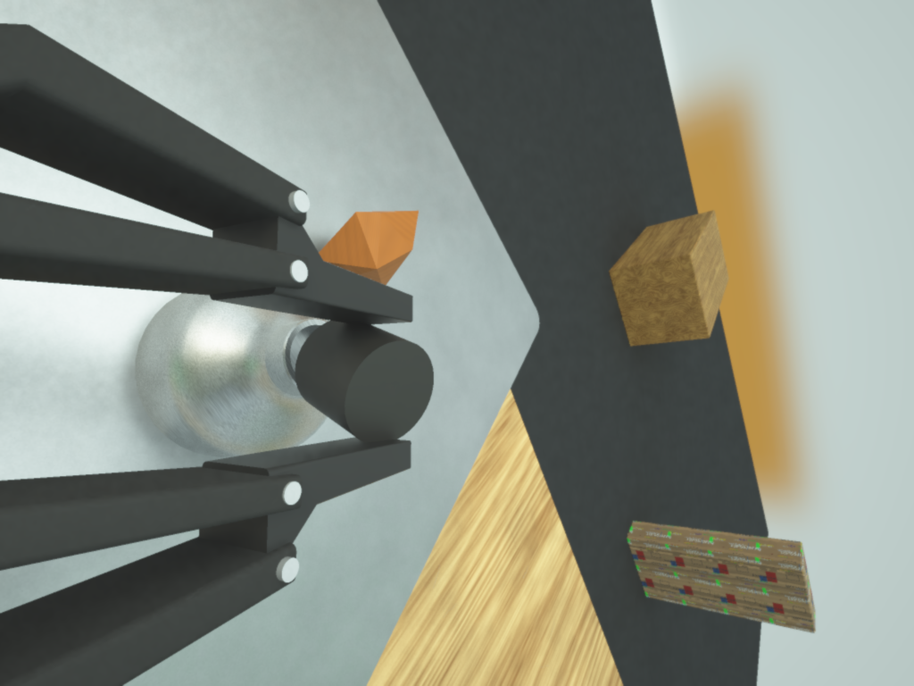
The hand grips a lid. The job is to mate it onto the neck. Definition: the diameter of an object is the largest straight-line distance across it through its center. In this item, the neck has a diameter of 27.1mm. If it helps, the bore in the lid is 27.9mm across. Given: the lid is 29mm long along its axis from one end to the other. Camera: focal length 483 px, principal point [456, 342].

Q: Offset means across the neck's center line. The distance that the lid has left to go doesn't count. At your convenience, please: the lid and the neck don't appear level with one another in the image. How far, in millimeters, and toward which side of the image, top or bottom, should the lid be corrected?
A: Toward the top, 4 mm
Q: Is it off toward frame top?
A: No
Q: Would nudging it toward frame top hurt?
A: No
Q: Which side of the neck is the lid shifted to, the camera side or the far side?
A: The camera side, 1 mm.
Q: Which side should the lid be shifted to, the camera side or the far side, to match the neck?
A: The far side, 1 mm.
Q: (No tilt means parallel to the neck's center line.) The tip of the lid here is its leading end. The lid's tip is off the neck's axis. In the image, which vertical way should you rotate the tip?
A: Down
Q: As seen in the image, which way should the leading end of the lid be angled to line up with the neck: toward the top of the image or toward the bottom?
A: bottom
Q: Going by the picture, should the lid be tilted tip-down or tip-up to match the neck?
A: tip-down
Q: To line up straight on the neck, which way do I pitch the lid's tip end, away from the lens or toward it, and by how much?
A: Toward the lens, 7°
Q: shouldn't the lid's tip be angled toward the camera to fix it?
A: yes
